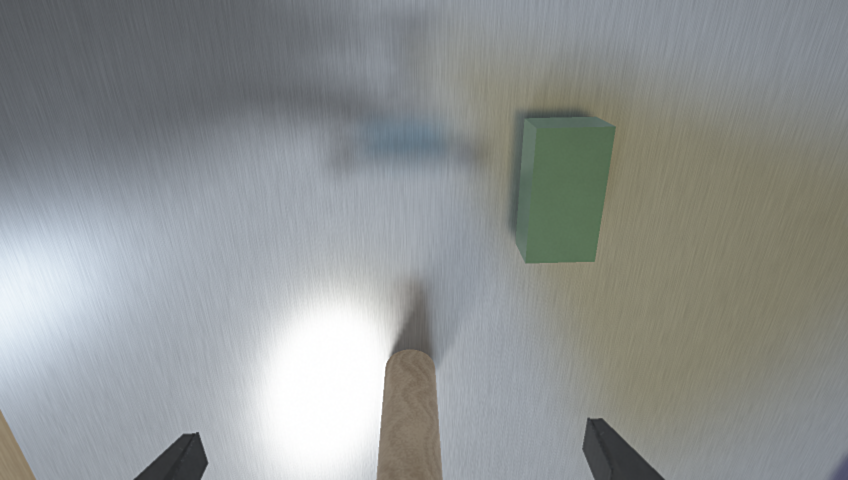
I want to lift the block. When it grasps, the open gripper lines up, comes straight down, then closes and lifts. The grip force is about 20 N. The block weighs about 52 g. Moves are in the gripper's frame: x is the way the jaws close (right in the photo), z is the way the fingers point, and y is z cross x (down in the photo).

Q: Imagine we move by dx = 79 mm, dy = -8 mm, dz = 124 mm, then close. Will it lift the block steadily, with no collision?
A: Yes

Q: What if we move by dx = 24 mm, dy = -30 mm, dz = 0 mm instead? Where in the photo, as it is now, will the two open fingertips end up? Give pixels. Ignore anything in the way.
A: (273, 358) and (693, 343)

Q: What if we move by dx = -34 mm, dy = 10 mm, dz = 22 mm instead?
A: (135, 416) and (456, 404)

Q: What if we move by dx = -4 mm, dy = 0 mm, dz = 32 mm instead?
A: (230, 369) and (539, 358)

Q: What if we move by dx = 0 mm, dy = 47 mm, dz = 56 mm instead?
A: (282, 417) and (527, 408)
